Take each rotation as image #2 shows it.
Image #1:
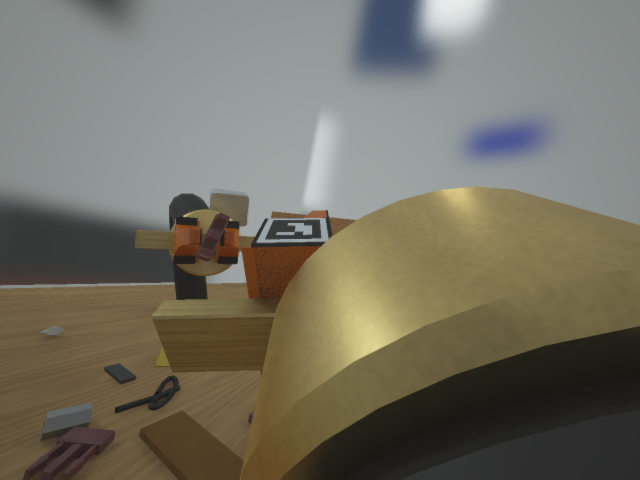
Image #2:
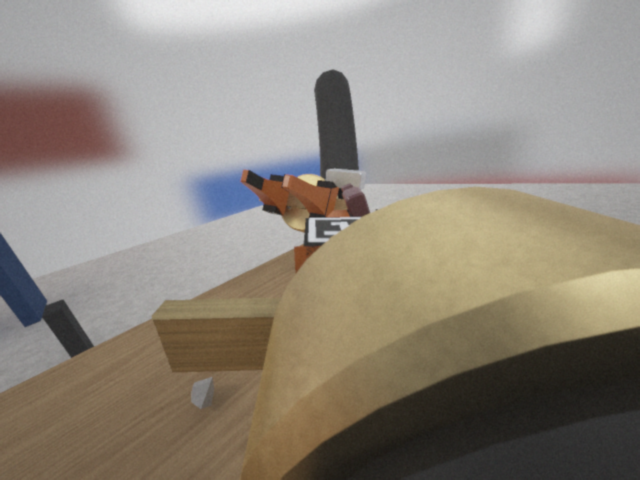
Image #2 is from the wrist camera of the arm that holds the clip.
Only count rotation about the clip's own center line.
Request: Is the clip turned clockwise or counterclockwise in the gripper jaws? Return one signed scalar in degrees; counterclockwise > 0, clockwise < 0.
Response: 20.6
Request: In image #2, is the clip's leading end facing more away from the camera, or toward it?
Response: away
